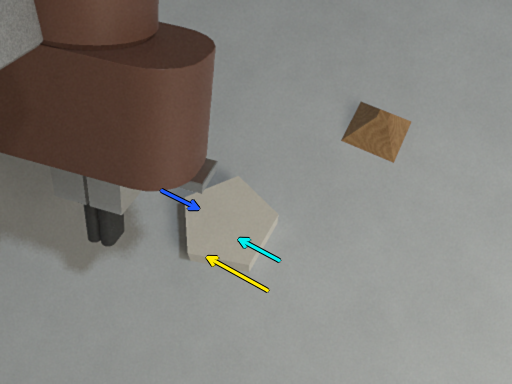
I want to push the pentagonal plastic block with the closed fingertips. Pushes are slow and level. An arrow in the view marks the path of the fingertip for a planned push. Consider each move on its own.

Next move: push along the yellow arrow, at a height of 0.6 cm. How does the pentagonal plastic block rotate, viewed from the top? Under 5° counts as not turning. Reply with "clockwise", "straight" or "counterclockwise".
clockwise

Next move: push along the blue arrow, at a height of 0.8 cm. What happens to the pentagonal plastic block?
It slides along with almost no turn.
